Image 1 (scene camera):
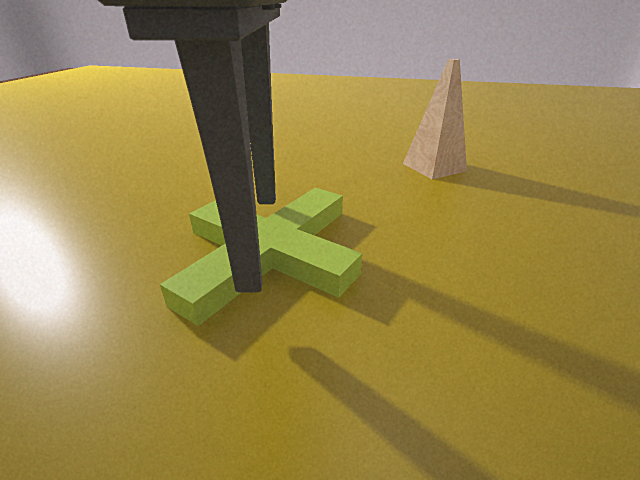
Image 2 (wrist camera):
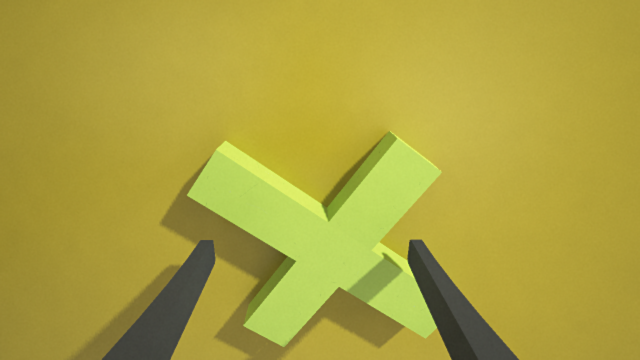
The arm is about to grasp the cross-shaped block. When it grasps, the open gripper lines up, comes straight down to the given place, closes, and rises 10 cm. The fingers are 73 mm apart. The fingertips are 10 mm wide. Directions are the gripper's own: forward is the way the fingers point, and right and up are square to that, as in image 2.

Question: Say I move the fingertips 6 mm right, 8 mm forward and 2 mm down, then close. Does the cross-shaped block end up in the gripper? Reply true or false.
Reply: true
